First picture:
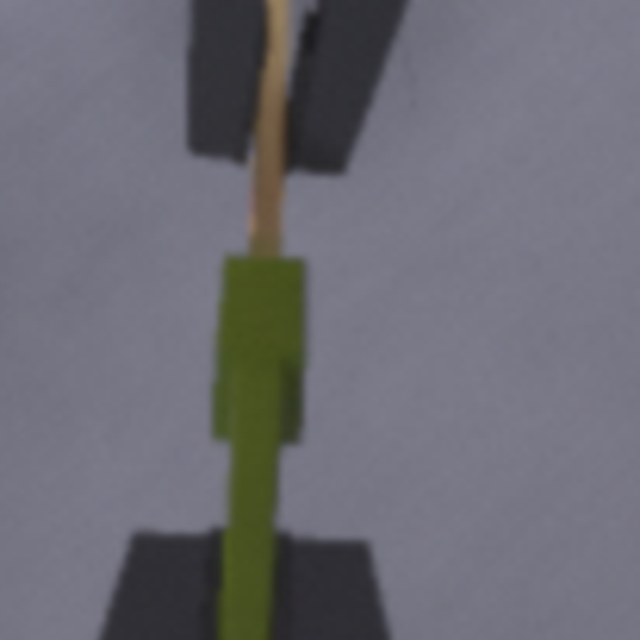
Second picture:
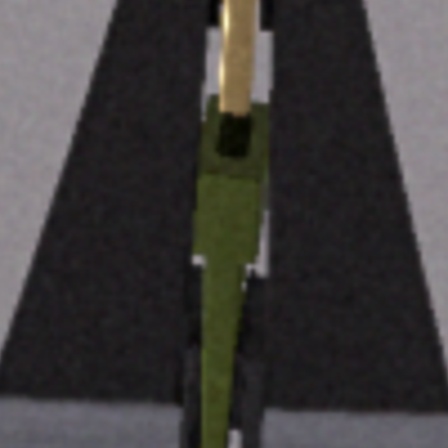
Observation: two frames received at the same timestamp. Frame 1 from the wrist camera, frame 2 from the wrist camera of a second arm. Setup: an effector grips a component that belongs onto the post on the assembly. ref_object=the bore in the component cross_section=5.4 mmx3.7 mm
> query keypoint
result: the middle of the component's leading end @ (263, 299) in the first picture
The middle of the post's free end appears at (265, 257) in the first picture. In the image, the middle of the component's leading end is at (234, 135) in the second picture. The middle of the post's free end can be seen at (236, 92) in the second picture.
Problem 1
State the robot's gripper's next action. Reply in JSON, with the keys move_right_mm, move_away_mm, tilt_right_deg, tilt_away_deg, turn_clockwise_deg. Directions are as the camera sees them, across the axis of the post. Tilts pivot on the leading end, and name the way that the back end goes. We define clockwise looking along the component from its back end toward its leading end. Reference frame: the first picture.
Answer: {"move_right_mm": 0.0, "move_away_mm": 0.0, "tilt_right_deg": 1, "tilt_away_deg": 0, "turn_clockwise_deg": 0}
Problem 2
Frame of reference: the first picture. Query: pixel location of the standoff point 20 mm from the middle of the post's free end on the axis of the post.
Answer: (259, 396)
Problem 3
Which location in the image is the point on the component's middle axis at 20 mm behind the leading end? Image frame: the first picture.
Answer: (255, 450)
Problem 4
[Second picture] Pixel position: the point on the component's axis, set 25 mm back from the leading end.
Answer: (225, 285)
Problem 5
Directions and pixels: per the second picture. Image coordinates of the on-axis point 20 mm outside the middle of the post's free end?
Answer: (231, 218)
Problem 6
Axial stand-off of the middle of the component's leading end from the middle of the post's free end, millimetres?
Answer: 6.6 mm
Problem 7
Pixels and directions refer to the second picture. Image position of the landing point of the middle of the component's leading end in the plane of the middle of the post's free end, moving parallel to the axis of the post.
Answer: (236, 92)
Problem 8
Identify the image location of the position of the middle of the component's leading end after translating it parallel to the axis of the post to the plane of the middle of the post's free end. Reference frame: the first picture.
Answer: (265, 256)
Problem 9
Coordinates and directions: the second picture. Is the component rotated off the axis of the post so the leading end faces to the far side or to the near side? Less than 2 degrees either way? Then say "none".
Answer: none
